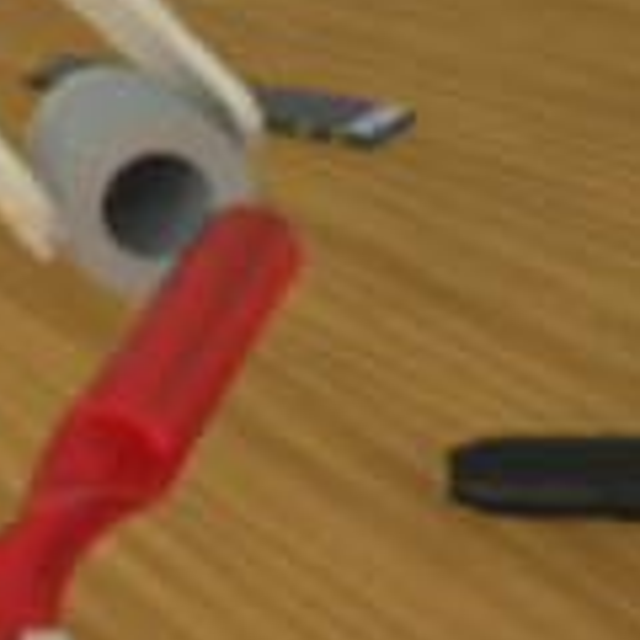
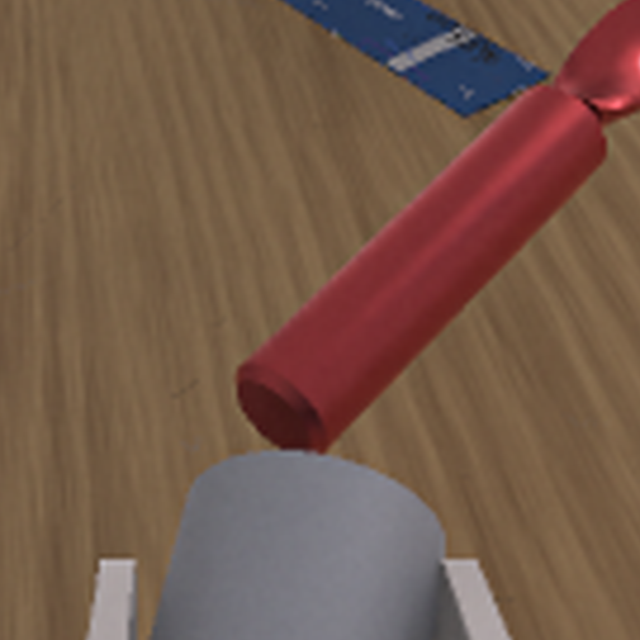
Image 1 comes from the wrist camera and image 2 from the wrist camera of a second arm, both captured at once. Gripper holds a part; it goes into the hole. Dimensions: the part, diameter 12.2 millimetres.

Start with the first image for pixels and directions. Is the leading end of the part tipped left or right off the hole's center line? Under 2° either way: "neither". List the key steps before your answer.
Leading end at (250, 248)
50 mm back along its center line: (120, 445)
If it were straight, that would be at (387, 386)
The difference has a component of 243.8 px left
At about 10.68 px/mm, that's 243.8 / 10.68 = 22.8 mm
Its back end leans asin(22.8 / 50) = 27° that way, so its leading end points right
So: right
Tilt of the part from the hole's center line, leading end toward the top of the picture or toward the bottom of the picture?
up
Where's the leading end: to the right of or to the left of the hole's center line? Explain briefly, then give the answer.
Leading end at (250, 248), hole at (157, 206)
Gap along the axis ≈ 15.1 mm
Pushed straight in, it lands at (220, 217)
Its miss has a component of 63.7 px right
Scale that way ≈ 8.01 px/mm
Offset = 63.7 / 8.01 = 8.0 mm
So: right
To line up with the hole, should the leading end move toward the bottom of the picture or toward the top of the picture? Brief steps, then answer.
Leading end at (250, 248), hole at (157, 206)
Gap along the axis ≈ 15.1 mm
Pushed straight in, it lands at (220, 217)
Its miss has a component of 10.9 px toward the bottom of the picture
Scale that way ≈ 7.77 px/mm
Offset = 10.9 / 7.77 = 1.4 mm
So: up
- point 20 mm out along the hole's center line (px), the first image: (192, 246)
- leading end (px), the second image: (273, 418)
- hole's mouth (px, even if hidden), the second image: (314, 529)
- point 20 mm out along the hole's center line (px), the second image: (348, 362)
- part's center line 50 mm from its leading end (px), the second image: (552, 138)
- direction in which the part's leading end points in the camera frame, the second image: [-0.67, 0.59, -0.45]
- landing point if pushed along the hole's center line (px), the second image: (243, 544)
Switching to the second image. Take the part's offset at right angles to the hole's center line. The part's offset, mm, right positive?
-6.1 mm
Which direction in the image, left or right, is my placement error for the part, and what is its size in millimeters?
Left, 6.1 mm
